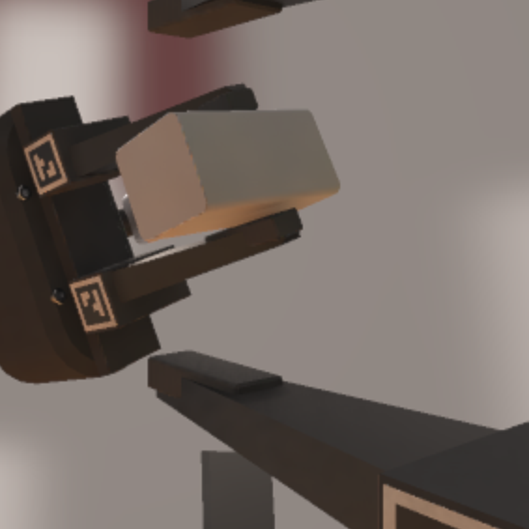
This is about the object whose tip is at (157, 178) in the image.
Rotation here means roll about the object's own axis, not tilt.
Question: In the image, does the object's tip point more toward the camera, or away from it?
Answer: Toward
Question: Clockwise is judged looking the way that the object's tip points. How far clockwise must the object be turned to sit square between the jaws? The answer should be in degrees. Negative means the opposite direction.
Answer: -6
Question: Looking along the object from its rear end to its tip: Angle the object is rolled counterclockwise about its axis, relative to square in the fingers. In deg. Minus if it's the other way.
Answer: -6
